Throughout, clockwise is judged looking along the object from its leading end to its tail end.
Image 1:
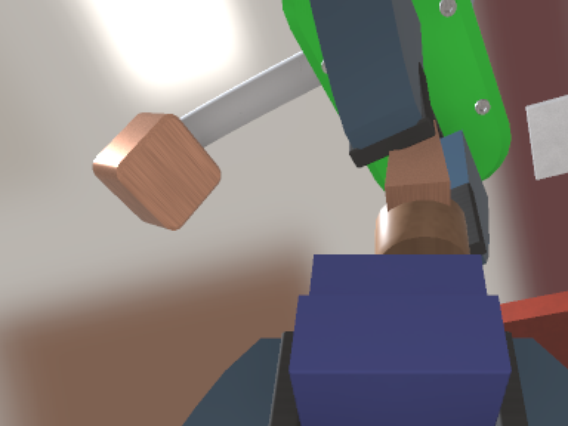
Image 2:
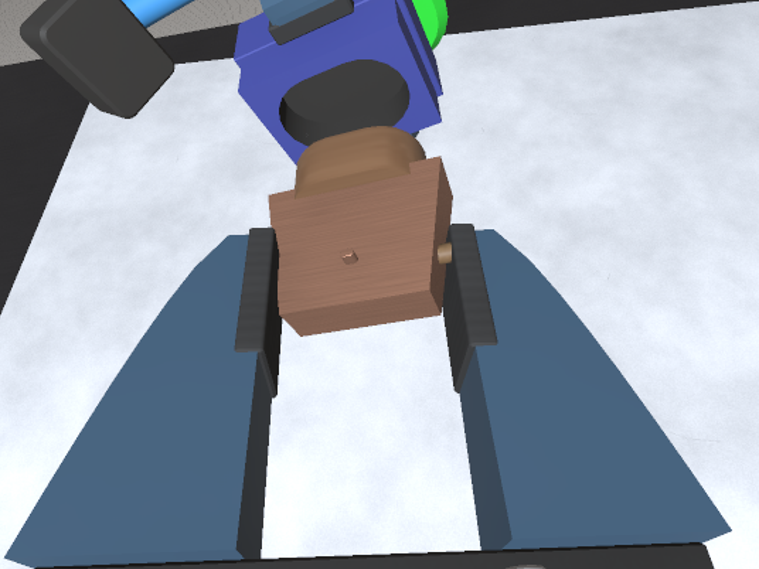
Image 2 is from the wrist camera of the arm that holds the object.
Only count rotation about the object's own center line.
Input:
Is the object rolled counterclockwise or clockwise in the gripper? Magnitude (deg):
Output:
Clockwise, 19°

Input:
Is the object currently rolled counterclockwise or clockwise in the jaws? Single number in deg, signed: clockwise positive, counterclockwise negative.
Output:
19
